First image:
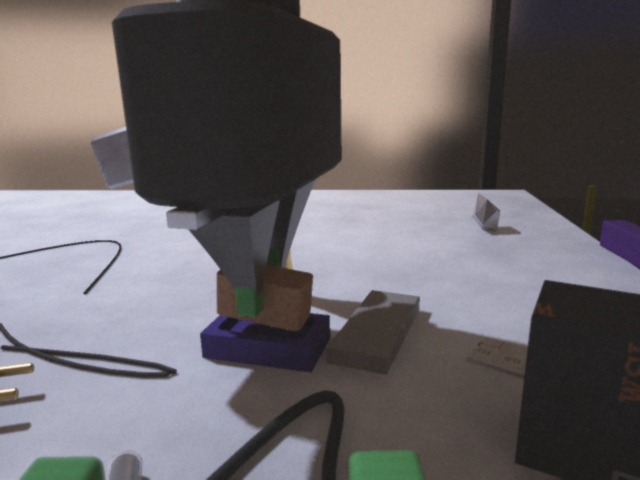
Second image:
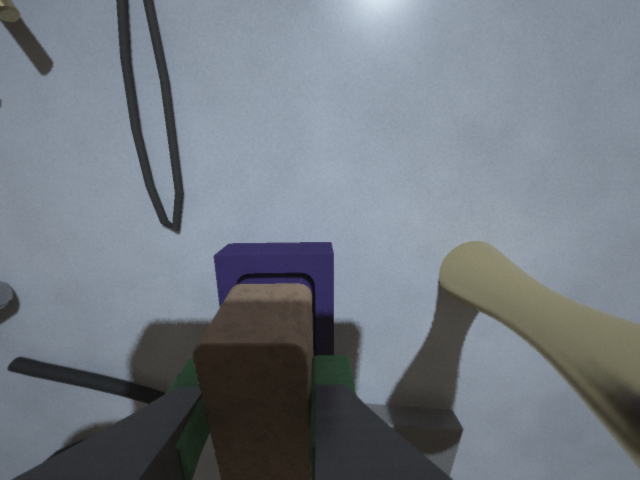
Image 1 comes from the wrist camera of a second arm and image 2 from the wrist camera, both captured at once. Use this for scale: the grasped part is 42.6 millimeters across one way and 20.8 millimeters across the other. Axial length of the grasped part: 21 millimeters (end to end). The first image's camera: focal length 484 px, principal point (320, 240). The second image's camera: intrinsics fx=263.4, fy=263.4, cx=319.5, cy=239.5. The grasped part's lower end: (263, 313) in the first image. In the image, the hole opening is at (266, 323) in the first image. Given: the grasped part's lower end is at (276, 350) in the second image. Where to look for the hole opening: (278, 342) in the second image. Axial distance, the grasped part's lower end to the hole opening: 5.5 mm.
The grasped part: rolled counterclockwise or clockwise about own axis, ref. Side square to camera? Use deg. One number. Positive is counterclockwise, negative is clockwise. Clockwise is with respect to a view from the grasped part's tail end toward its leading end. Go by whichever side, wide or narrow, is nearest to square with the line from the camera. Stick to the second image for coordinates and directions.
14
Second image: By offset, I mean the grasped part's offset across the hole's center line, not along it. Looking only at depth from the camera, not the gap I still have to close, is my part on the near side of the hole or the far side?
It's on the near side.
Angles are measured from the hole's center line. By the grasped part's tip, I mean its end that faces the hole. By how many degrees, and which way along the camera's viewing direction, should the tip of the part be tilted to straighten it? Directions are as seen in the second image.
6° away from the camera
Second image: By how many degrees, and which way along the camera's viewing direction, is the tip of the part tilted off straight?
6° toward the camera
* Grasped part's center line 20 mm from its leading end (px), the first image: (265, 275)
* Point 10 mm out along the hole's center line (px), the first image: (265, 305)
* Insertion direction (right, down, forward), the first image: [0.02, 0.96, 0.29]
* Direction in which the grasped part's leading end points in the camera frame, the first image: [-0.08, 0.94, 0.34]
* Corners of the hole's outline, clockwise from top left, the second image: (234, 273), (314, 272), (317, 401), (247, 403)
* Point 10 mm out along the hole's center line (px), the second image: (273, 365)
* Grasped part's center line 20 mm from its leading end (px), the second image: (260, 422)
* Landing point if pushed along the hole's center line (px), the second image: (278, 338)
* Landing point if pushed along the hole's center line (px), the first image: (264, 323)
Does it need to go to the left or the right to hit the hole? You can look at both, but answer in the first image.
right
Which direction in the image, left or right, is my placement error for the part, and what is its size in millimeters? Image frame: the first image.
Left, 1.1 mm
